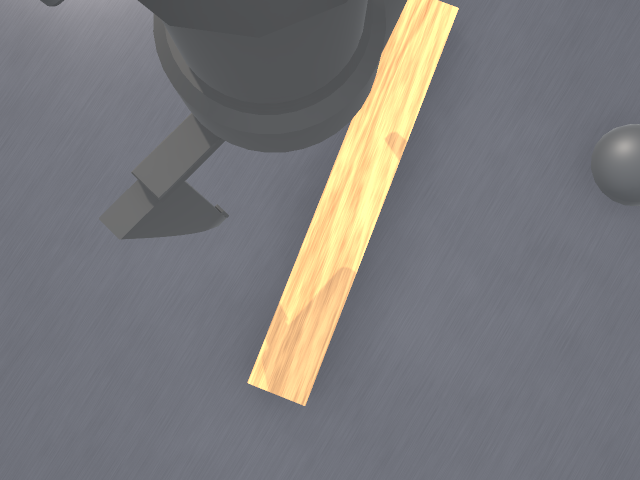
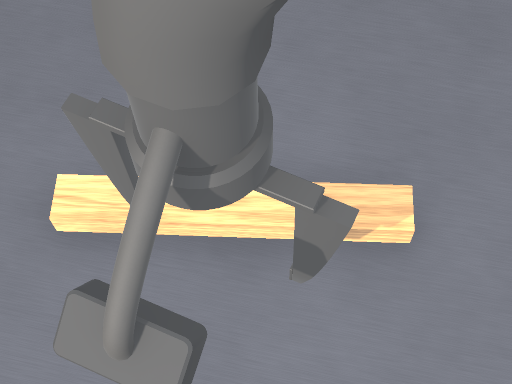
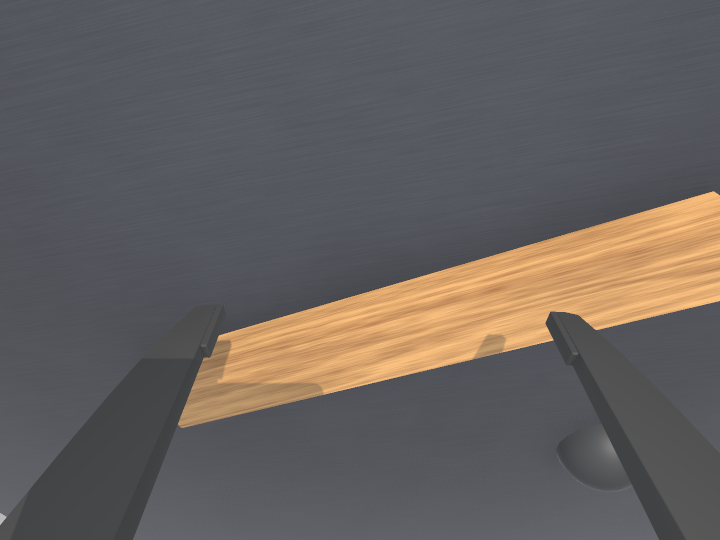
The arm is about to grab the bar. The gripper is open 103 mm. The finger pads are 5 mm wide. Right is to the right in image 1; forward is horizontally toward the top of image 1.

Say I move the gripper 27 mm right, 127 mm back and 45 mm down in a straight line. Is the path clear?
No.
